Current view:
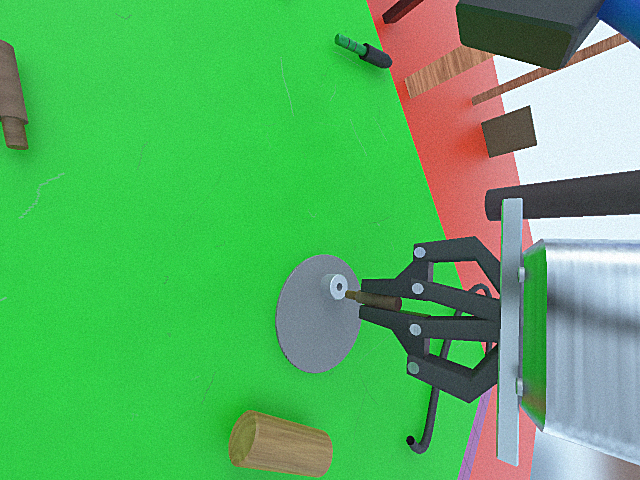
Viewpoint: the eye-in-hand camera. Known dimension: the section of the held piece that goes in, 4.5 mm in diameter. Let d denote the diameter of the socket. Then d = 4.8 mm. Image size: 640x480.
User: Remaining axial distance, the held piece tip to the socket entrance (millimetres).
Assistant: 12.7 mm
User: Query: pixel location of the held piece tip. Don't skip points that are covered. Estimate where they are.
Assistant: (347, 294)
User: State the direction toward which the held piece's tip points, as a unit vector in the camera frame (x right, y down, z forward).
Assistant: [-0.67, 0.01, 0.74]
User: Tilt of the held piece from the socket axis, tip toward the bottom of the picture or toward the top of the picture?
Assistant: Up
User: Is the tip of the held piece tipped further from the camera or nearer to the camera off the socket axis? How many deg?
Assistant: 1 degree nearer
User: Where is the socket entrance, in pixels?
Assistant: (339, 286)
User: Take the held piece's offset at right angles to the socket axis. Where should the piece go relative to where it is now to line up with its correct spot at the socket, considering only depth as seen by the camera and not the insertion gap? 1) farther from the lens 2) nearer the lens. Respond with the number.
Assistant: 1
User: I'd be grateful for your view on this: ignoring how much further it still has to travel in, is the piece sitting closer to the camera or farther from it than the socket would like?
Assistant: closer
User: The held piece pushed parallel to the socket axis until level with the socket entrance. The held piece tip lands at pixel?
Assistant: (331, 292)
